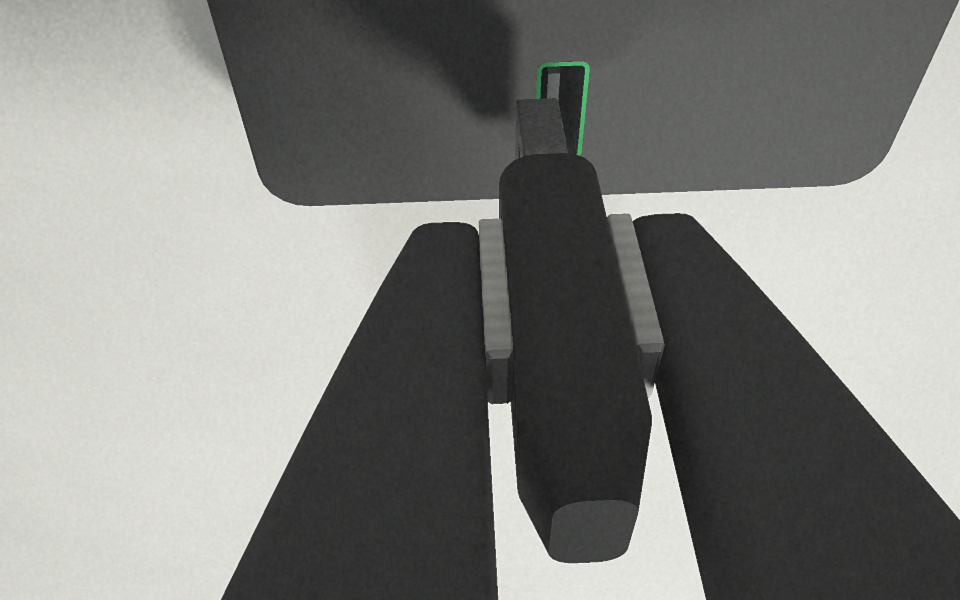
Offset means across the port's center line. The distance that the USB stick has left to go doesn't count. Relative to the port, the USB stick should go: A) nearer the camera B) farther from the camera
B
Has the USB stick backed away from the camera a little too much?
No
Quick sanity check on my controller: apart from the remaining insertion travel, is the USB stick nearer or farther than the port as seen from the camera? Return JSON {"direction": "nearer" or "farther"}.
{"direction": "nearer"}
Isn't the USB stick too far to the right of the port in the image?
No
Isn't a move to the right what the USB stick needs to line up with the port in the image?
Yes
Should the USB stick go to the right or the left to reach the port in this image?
The right
